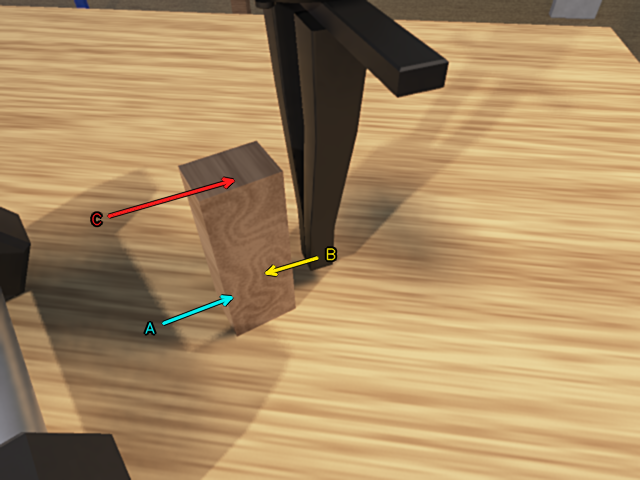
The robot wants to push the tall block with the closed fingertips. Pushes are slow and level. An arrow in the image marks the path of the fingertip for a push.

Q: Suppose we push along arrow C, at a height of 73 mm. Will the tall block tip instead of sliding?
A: Yes

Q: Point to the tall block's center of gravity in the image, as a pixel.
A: [245, 248]
